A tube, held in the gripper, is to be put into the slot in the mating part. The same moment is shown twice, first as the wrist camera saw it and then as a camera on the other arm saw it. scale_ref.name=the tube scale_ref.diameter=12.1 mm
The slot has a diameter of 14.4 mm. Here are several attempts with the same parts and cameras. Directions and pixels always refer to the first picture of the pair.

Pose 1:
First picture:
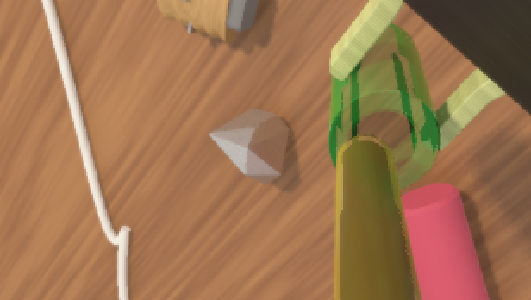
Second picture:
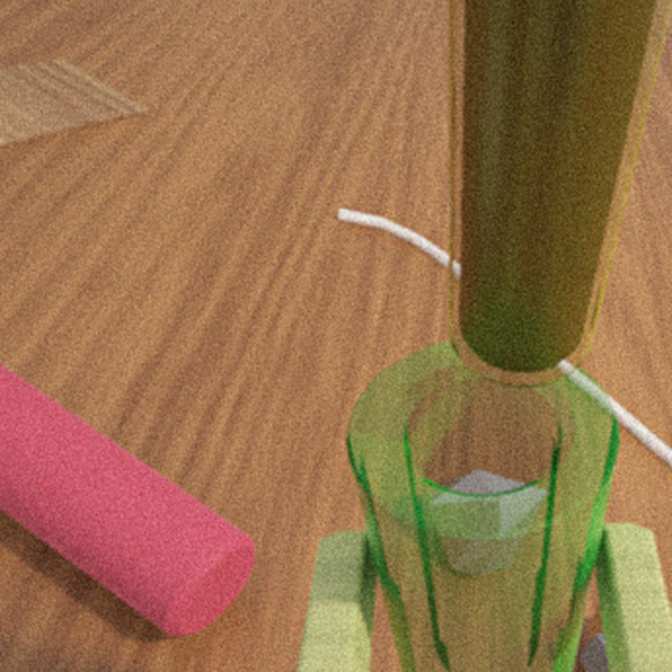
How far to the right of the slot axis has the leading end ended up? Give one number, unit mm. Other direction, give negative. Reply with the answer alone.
-4.4

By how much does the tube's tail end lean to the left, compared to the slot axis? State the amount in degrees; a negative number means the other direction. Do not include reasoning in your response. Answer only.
-1

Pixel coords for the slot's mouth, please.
(384, 144)

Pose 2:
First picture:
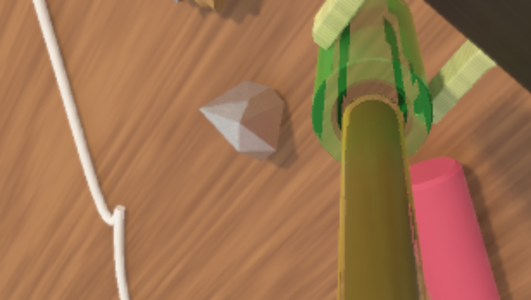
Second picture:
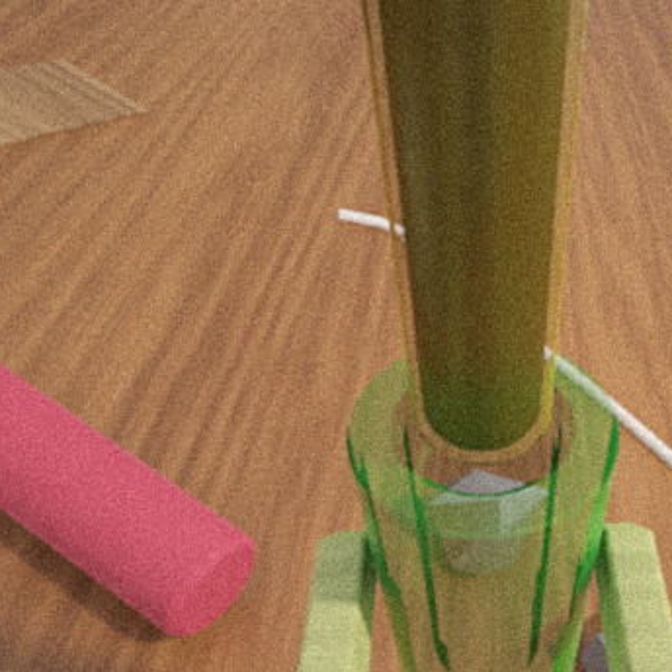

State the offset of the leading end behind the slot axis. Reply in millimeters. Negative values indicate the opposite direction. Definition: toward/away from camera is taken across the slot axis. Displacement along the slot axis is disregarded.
0.0

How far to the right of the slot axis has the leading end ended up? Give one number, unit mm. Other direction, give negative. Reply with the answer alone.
0.0

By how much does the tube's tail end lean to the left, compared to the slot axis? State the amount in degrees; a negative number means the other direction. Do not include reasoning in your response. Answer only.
0

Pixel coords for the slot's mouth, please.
(372, 118)

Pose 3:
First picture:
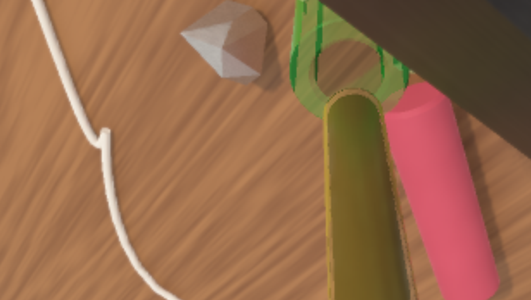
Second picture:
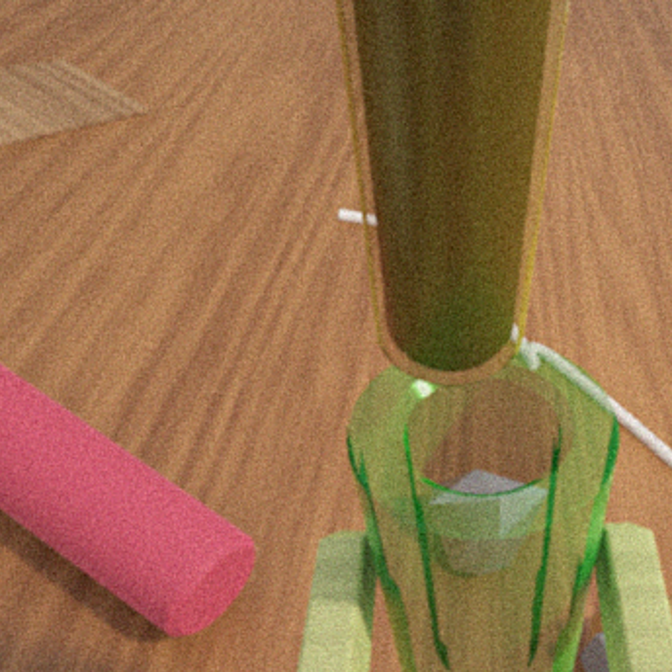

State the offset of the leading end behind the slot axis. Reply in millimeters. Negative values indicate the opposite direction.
3.3

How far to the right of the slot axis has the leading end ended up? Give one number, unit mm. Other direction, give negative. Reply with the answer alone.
0.6

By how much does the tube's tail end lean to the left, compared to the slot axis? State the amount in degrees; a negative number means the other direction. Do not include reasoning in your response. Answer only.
-2

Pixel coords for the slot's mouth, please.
(349, 76)

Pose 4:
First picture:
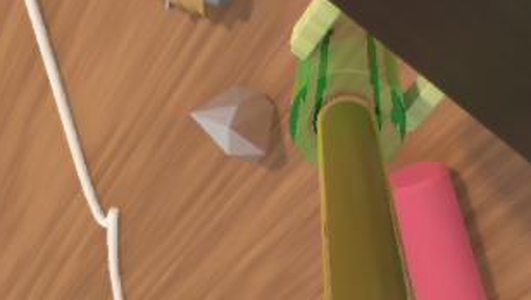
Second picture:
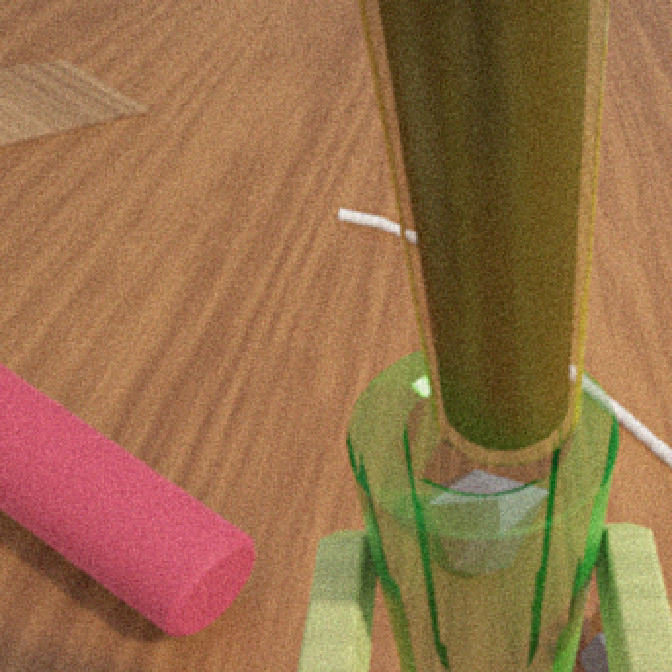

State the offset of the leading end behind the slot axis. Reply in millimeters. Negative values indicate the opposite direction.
-3.2

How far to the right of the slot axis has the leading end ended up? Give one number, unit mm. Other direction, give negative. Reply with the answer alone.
-0.2

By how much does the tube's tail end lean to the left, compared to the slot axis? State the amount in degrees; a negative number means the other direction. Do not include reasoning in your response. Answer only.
-4

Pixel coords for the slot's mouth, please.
(347, 127)

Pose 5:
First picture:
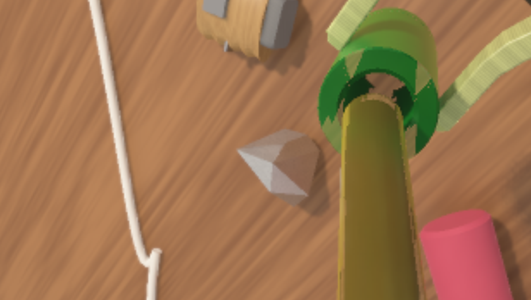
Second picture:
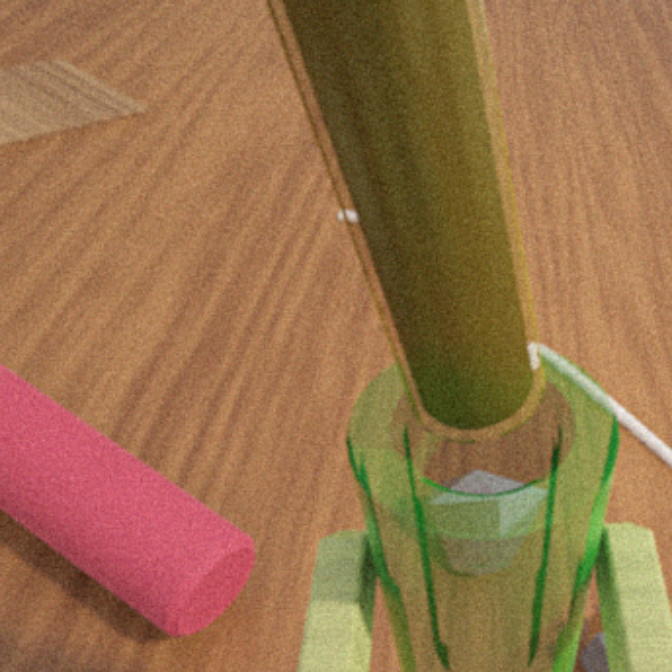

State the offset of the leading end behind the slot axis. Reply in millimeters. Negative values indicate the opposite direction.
1.7

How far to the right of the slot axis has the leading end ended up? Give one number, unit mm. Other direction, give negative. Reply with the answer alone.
-0.6

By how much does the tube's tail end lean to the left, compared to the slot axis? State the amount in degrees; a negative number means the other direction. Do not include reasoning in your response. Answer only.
-8

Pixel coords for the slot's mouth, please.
(377, 110)
